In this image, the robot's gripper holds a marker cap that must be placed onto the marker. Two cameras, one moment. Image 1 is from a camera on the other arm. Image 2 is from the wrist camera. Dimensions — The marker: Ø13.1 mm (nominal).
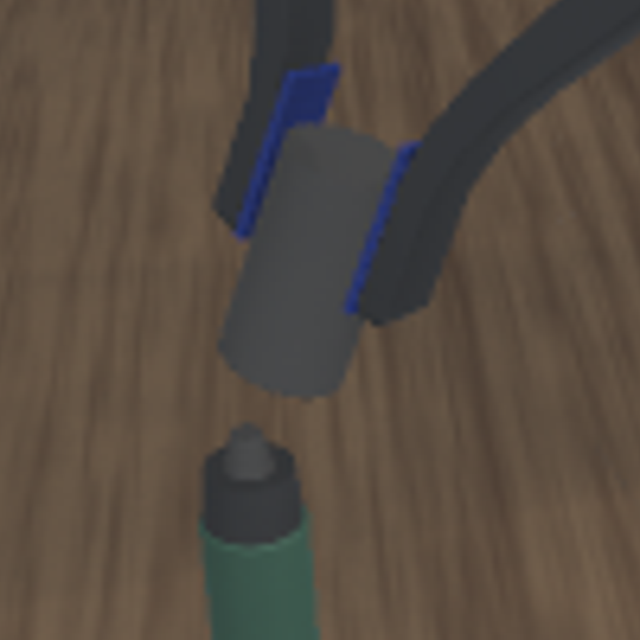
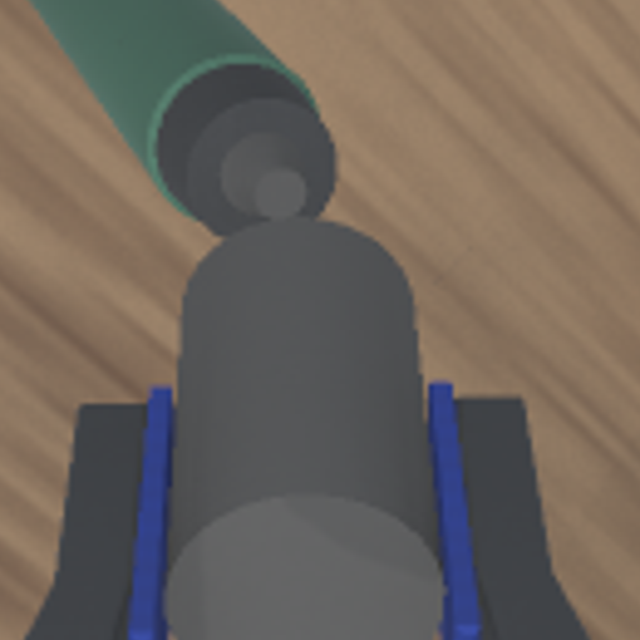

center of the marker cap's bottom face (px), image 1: (280, 362)
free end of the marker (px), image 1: (246, 431)
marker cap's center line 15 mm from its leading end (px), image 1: (315, 259)
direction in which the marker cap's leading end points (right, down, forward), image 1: [-0.36, 0.88, 0.31]
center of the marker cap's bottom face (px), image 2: (298, 313)
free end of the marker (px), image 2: (280, 194)
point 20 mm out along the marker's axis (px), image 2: (363, 292)
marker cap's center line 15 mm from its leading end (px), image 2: (301, 448)
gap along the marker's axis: 7.4 mm
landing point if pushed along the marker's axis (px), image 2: (270, 276)
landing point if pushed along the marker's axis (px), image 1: (284, 412)
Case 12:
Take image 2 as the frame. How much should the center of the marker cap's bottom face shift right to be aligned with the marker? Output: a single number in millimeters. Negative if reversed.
0.8
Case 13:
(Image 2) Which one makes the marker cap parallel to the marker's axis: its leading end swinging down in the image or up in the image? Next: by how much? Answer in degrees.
13° down
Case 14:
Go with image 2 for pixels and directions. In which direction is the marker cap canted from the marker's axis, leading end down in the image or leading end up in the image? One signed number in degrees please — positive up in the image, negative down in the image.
13
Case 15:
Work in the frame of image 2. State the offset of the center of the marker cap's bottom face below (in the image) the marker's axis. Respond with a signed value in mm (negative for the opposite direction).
6.3
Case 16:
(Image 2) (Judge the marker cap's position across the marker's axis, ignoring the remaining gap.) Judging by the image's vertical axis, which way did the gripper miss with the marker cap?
Down
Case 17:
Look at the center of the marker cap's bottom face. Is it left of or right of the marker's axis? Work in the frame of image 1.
right
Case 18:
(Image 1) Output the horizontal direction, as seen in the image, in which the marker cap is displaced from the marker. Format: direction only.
right
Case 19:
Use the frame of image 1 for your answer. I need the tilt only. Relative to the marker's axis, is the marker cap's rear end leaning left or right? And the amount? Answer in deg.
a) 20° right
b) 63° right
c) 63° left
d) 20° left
a
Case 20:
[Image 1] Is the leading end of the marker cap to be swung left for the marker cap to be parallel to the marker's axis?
no
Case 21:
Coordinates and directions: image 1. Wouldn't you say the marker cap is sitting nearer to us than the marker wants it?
No
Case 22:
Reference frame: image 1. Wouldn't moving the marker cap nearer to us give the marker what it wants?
Yes
